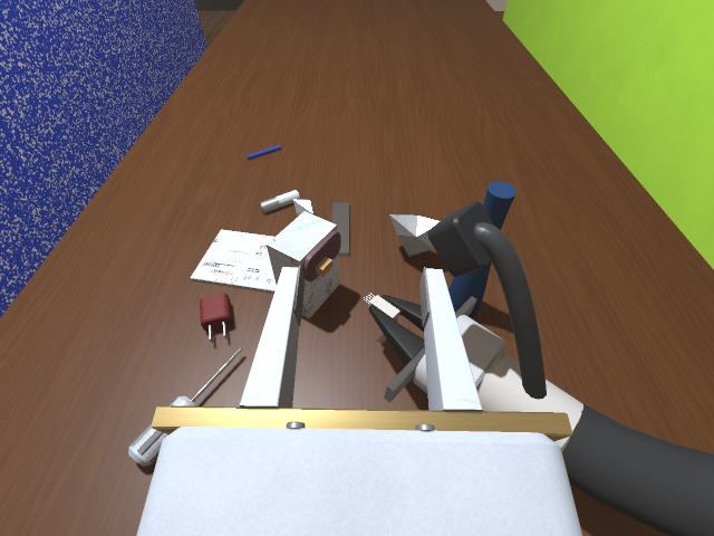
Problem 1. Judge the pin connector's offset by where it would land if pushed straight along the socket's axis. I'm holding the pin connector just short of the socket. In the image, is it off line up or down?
down
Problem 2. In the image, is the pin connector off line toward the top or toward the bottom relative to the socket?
Toward the bottom
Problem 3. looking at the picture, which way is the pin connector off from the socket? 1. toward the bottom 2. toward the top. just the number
1
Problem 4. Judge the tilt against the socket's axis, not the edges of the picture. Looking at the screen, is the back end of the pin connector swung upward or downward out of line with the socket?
downward
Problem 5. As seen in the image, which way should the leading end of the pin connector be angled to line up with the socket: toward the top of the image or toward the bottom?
bottom
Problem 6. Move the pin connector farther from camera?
No
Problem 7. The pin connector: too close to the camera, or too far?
Too far
